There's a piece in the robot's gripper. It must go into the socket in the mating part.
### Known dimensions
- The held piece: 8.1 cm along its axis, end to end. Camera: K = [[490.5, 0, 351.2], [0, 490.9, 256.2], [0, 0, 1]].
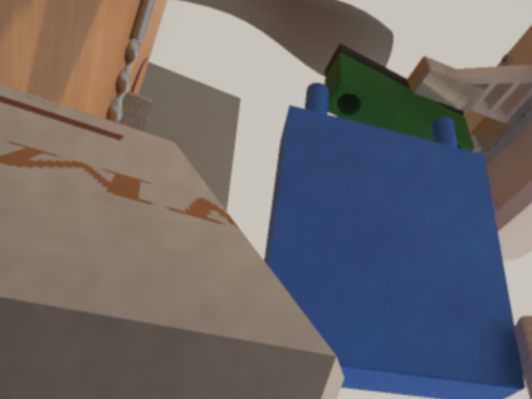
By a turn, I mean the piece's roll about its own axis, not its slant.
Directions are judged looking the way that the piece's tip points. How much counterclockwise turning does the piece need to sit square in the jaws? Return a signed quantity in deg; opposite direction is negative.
16
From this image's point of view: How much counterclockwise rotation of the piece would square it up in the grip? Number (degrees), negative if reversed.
16
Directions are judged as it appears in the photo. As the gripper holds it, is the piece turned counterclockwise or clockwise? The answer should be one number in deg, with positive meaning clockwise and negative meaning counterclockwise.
16
